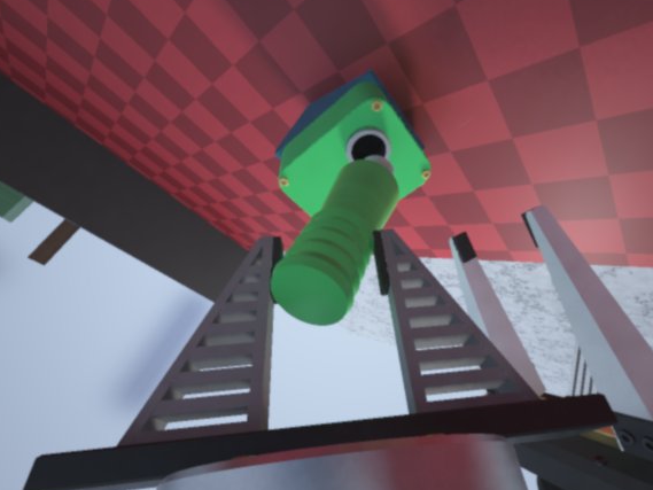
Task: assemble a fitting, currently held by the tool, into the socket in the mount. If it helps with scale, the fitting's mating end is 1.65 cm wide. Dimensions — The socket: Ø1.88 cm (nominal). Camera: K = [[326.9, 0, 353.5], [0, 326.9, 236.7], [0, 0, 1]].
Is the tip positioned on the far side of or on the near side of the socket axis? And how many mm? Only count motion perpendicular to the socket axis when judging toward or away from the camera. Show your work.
Tip at (376, 172), socket at (368, 151)
Gap along the axis ≈ 28.8 mm
Pushed straight in, it lands at (368, 146)
Its miss has a component of 4.8 px to the near side
Scale that way ≈ 1.77 px/mm
Offset = 4.8 / 1.77 = 2.7 mm
Answer: Near side, 2.7 mm
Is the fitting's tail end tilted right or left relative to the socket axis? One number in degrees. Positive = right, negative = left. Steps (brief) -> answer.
Tip at (376, 172)
50 mm back along its center line: (344, 231)
If it were straight, that would be at (400, 240)
The difference has a component of 49.6 px left
At about 2.97 px/mm, that's 49.6 / 2.97 = 16.7 mm
Its tail end leans asin(16.7 / 50) = 20° that way, so its tip points right
Answer: -20
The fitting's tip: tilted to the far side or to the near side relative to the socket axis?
Far side
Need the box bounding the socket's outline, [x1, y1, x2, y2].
[351, 134, 386, 167]
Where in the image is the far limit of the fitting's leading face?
(380, 187)
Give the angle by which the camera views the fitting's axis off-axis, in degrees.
26°
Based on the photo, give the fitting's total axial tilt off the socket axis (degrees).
22°
